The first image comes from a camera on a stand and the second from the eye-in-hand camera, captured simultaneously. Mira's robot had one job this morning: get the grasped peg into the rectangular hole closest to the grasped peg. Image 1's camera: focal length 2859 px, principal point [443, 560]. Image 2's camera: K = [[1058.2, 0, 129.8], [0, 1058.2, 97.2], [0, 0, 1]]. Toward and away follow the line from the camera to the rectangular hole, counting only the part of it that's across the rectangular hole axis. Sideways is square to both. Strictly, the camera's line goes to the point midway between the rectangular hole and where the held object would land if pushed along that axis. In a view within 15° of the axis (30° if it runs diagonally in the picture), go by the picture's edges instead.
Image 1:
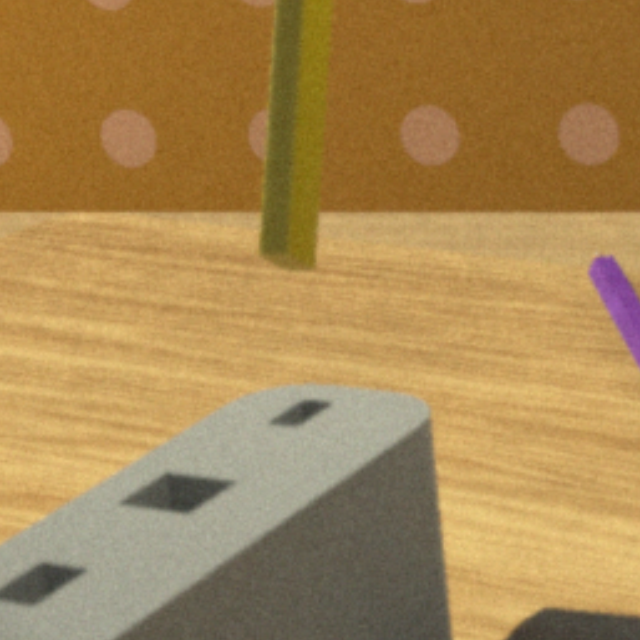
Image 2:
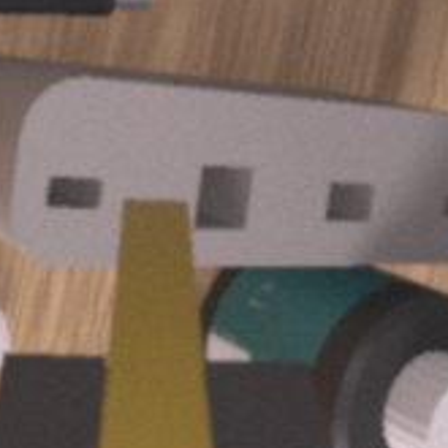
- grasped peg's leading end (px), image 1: [286, 262]
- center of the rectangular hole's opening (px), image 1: [300, 413]
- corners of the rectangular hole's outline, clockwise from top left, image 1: [265, 423], [304, 399], [335, 402], [297, 427]
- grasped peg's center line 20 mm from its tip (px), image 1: [295, 130]
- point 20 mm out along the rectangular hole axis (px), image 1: [285, 286]
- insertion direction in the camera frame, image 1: [0.09, 0.92, 0.39]
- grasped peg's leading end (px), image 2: [155, 214]
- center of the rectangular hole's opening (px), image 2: [74, 192]
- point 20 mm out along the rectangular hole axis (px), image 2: [132, 218]
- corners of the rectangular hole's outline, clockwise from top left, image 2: [49, 176], [103, 178], [99, 209], [45, 207]
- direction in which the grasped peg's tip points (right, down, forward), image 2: [0.02, -0.21, 0.98]
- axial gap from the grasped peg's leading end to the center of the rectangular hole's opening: 24 mm
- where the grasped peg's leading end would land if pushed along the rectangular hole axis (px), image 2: [82, 184]
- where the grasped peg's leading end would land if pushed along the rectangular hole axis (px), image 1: [304, 417]
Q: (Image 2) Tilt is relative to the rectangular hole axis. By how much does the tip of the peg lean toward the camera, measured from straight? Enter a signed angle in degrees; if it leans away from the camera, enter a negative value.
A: -28°
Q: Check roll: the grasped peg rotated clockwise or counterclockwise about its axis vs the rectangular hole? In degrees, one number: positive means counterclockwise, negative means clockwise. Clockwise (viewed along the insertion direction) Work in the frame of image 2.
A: 8
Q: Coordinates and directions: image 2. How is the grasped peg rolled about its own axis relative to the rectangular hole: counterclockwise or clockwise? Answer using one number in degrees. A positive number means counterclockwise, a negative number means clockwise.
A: 8
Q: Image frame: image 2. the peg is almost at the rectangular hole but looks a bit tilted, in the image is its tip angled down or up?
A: its tip is angled up.
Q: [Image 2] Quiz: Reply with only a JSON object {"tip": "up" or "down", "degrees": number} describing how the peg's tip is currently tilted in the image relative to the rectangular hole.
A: {"tip": "up", "degrees": 17}
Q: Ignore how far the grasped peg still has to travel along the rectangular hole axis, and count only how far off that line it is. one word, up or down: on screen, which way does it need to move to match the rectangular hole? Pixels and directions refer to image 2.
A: down
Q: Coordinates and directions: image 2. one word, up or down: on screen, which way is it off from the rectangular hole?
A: up
